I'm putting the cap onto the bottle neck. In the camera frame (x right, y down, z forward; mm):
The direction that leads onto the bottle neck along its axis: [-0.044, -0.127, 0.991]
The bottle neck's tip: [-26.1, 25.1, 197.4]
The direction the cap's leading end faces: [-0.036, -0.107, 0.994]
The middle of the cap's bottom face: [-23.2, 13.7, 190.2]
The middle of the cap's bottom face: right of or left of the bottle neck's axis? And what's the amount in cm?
Right, 0.26 cm
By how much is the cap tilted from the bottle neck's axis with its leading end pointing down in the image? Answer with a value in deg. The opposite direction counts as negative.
+1
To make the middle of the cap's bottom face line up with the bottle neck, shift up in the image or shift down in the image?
Down
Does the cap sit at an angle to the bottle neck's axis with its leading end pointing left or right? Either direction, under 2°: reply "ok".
ok
